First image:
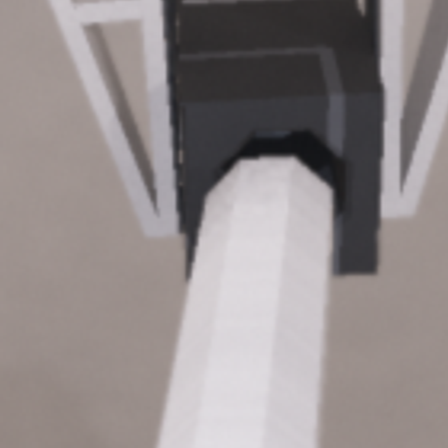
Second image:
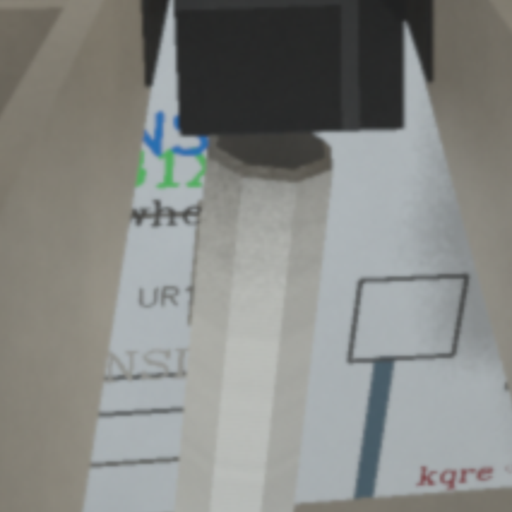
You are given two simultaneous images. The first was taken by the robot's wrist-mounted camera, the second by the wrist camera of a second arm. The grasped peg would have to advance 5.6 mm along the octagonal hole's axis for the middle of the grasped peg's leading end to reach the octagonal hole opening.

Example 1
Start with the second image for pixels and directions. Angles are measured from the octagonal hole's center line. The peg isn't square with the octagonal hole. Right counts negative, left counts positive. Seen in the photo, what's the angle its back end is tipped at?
7°

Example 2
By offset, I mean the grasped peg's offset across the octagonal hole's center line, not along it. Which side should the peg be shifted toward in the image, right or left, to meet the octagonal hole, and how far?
Right, 1.6 mm
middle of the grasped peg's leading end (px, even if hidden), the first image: (270, 211)
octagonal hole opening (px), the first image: (282, 192)
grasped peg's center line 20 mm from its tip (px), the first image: (259, 302)
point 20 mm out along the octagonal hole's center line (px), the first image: (296, 277)
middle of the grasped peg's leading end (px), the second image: (270, 142)
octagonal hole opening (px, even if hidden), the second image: (285, 90)
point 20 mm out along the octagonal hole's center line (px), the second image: (288, 263)
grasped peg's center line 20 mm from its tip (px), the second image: (253, 311)
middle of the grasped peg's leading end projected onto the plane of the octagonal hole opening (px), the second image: (269, 93)
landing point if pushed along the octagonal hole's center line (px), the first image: (267, 189)
